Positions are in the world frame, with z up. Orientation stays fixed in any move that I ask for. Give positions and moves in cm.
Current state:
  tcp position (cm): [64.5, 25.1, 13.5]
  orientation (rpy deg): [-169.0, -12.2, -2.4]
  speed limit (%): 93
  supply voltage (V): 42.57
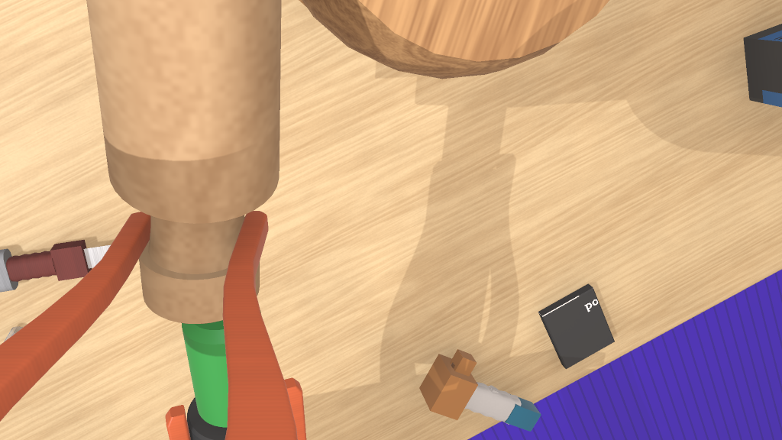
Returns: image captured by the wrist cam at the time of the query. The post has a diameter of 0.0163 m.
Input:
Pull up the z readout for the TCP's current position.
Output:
13.5

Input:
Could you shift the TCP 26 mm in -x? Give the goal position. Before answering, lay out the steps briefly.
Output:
Now at [64.5, 25.1, 13.5]
Move by [-2.6, 0.0, 0.0]
x: 64.5 - 2.6 = 61.9
y: 25.1 + 0.0 = 25.1
z: 13.5 + 0.0 = 13.5
Answer: [61.9, 25.1, 13.5]
